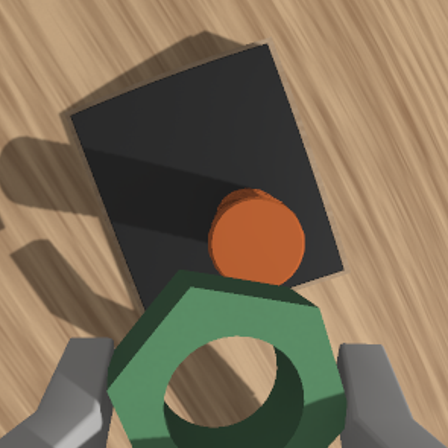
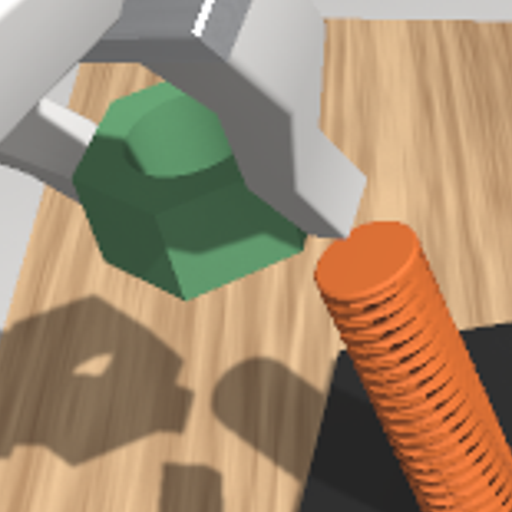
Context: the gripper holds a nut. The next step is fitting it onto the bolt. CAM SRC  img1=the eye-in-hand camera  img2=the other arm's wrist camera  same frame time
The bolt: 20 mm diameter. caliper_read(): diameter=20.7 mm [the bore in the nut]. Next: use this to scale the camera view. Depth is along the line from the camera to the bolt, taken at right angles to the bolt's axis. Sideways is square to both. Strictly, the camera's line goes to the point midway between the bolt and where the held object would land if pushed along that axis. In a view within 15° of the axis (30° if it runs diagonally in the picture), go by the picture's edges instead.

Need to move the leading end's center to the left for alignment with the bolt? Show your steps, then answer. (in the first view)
Leading end at (217, 370), bolt at (257, 244)
Gap along the axis ≈ 24.8 mm
Pushed straight on, it lands at (219, 333)
Its miss has a component of 37.0 px to the left
Scale that way ≈ 4.92 px/mm
Offset = 37.0 / 4.92 = 7.5 mm
So: No
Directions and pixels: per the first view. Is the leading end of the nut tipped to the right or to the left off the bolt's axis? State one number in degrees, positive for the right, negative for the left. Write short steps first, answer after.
Leading end at (217, 370)
10 mm back along its center line: (227, 390)
If it were straight, that would be at (216, 390)
The difference has a component of 10.9 px to the right
At about 6.48 px/mm, that's 10.9 / 6.48 = 1.7 mm
Its tail end leans asin(1.7 / 10) = 10° that way, so its leading end points to the left
So: -10
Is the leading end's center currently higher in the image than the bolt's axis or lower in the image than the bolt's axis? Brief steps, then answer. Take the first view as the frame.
Leading end at (217, 370), bolt at (257, 244)
Gap along the axis ≈ 24.8 mm
Pushed straight on, it lands at (219, 333)
Its miss has a component of 89.2 px toward the bottom of the picture
Scale that way ≈ 4.83 px/mm
Offset = 89.2 / 4.83 = 18.5 mm
So: Lower
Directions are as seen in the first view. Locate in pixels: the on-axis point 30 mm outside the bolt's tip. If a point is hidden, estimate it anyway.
(265, 266)
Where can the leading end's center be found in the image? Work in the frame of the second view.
(217, 215)
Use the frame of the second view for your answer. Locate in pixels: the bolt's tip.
(364, 256)
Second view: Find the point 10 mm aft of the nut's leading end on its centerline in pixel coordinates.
(201, 166)
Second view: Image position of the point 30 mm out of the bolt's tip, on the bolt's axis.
(302, 117)
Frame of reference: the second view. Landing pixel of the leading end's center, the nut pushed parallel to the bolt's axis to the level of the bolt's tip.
(275, 331)
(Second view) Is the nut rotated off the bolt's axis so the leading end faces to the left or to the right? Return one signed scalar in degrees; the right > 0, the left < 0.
-7
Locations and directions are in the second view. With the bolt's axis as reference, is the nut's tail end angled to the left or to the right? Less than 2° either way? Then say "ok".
Right
